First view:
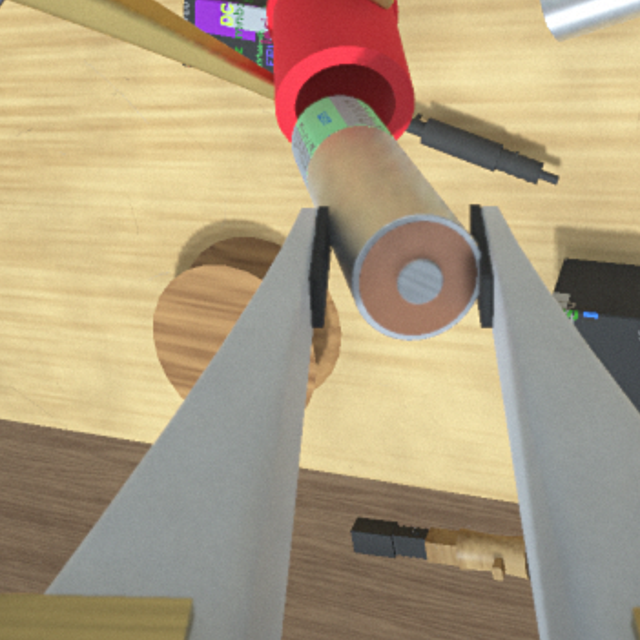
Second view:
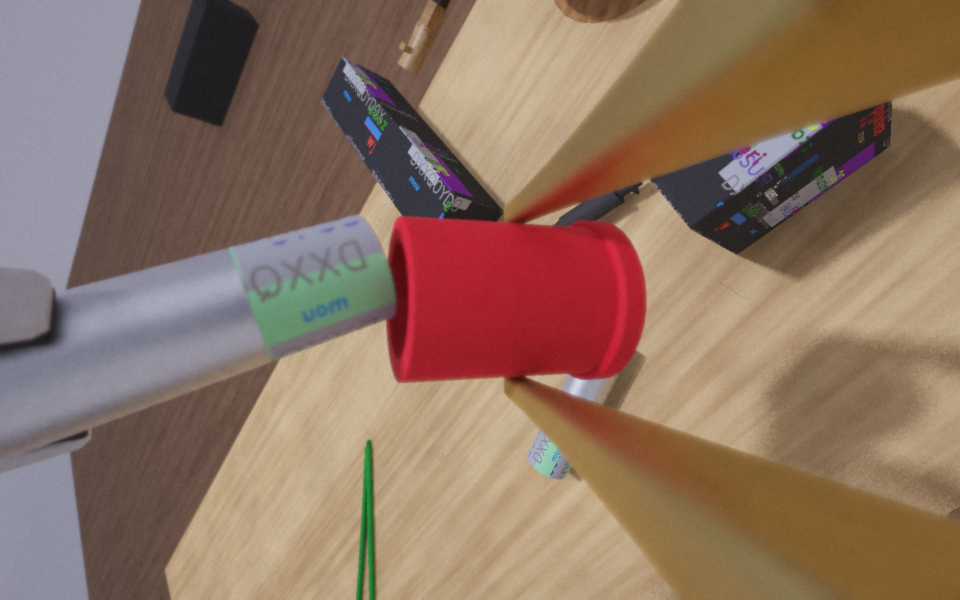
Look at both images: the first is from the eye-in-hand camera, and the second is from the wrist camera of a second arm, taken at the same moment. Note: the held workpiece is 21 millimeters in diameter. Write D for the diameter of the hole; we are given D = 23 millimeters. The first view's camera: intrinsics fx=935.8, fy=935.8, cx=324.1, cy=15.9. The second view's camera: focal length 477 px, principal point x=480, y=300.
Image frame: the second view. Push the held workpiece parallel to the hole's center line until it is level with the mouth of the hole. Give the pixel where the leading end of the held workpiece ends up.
x=395, y=267

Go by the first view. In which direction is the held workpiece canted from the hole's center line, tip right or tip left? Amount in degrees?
left, 8°

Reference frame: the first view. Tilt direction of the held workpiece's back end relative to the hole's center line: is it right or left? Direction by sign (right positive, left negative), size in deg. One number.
8

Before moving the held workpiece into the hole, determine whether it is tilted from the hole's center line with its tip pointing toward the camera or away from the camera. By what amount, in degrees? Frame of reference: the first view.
away, 19°

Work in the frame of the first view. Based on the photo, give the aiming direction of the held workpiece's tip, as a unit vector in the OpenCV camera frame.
[-0.17, -0.18, 0.97]

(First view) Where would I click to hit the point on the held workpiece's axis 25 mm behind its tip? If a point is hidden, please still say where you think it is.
x=359, y=178

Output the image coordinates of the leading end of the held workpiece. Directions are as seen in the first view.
x=337, y=140

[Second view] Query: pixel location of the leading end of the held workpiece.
x=374, y=267

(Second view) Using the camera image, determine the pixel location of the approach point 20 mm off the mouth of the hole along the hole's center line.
x=286, y=299

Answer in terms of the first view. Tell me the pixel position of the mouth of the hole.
x=345, y=106

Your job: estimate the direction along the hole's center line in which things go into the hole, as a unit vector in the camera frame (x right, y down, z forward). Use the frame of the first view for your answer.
[-0.06, -0.50, 0.87]

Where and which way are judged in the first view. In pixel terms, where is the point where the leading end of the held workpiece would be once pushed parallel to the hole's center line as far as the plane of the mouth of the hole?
x=335, y=129

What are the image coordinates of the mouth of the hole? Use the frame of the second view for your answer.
x=397, y=299

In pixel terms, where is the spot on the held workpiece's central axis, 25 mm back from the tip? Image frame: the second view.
x=239, y=309

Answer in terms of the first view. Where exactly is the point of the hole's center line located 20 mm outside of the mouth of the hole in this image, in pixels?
x=353, y=161

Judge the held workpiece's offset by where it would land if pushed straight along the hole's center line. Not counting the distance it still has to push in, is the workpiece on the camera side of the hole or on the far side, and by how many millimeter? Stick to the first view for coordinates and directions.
On the far side, 6.1 mm.

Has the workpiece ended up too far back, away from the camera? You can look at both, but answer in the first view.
Yes

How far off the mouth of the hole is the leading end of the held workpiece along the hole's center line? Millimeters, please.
4.1 mm

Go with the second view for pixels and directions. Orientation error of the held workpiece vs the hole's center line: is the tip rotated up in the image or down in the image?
up

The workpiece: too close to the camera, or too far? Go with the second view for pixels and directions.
Too far

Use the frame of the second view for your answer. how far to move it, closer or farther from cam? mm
closer, 2.5 mm
